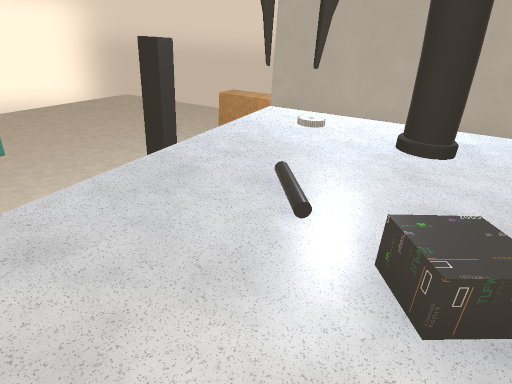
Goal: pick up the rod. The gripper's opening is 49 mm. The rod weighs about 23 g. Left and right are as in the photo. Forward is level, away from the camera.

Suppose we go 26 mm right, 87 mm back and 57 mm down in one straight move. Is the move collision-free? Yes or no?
Yes
